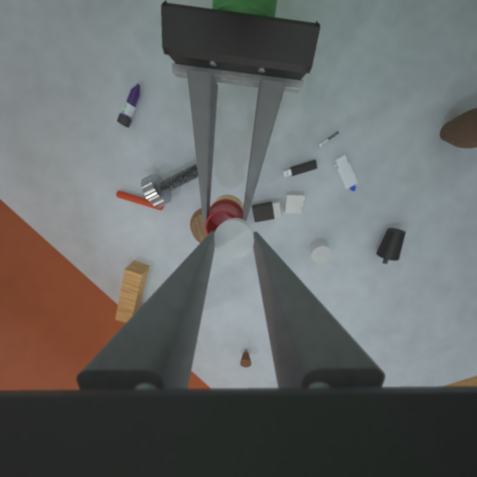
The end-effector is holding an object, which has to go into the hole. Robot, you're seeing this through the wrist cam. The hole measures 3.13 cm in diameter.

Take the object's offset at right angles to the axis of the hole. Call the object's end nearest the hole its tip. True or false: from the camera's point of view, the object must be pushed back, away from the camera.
True

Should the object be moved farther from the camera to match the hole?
Yes

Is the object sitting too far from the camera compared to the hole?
No

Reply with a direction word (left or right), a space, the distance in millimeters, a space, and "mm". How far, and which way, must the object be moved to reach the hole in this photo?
left 13.4 mm

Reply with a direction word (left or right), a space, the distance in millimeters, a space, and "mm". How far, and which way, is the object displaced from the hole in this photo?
right 13.4 mm

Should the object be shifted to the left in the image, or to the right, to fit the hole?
It should be shifted to the left.

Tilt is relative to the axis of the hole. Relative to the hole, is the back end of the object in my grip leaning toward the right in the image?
No

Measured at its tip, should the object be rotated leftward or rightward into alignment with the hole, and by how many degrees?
Leftward, 5.7°

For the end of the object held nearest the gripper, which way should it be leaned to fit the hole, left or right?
right
